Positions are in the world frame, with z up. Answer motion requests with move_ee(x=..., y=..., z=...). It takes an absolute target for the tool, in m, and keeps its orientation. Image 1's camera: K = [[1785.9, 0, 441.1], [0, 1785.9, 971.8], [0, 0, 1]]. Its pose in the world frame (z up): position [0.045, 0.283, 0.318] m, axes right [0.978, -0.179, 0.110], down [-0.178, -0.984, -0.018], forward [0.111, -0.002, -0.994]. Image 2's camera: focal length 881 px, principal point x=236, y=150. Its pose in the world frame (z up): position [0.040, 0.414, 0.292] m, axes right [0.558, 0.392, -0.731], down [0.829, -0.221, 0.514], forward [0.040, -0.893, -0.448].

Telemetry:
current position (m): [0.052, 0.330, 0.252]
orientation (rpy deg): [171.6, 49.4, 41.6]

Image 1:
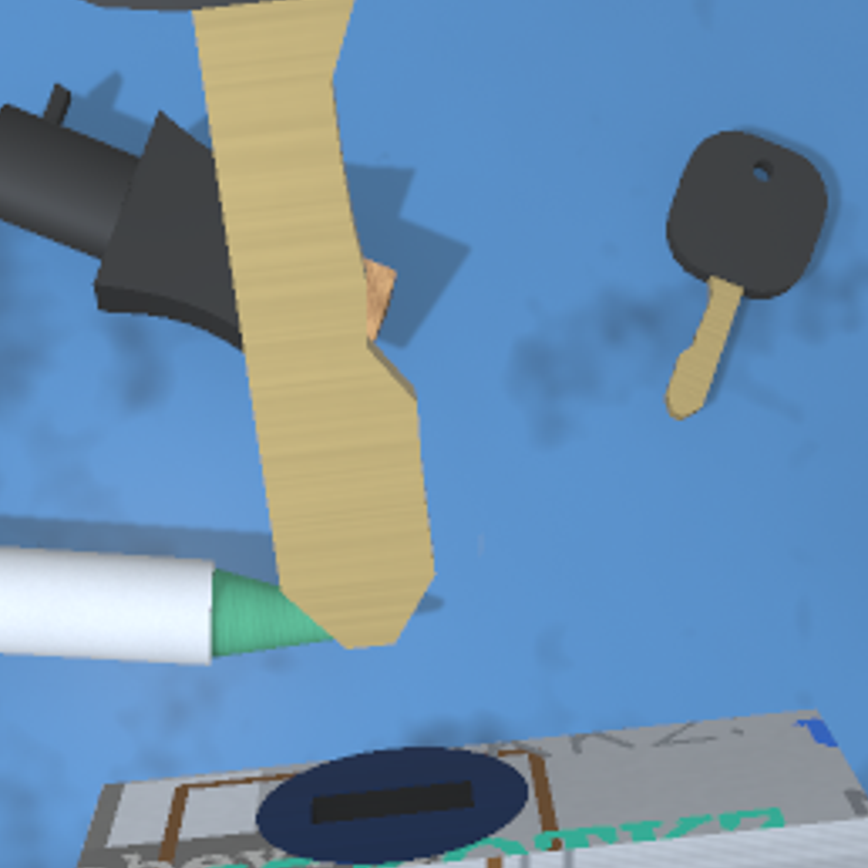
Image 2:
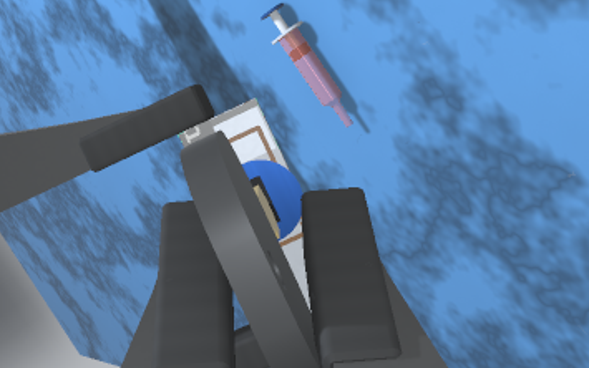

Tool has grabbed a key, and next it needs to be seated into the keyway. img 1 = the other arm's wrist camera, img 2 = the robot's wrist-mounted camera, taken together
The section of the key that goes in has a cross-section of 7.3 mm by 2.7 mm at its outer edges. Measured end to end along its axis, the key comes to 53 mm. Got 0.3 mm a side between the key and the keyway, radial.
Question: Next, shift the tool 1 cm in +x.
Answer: move_ee(x=0.062, y=0.330, z=0.252)
